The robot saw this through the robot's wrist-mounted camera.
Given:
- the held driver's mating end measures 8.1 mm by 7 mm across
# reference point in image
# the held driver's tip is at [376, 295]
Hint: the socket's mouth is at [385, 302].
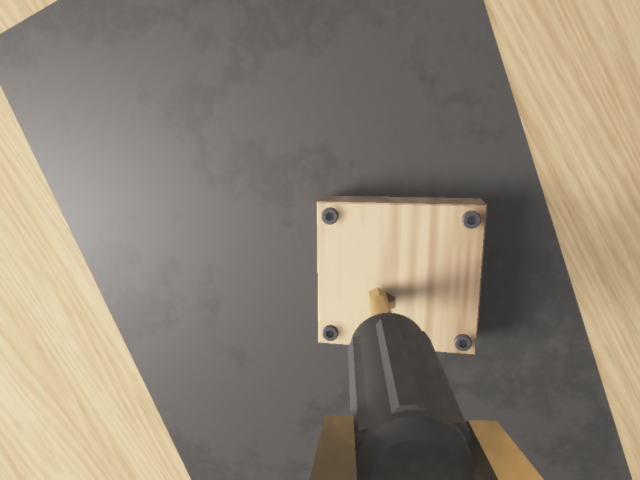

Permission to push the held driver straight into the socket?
Not yet. Swing the held driver's tail end 8 deg left, pivoting on its tip. Move the held driver 4 mm right and 2 mm away from the camera. Then guide it straight in.

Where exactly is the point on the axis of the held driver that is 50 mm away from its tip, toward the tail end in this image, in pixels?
[389, 354]

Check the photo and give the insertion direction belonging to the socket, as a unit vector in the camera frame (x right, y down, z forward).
[0.18, -0.23, 0.96]

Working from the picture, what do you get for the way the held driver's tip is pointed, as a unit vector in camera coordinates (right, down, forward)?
[0.04, -0.24, 0.97]

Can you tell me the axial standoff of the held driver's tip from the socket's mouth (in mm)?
1 mm

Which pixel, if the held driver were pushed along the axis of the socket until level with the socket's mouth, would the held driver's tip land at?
[376, 295]

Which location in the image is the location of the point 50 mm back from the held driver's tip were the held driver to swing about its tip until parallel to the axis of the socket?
[365, 352]

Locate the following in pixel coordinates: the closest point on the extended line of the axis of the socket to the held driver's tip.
[385, 302]
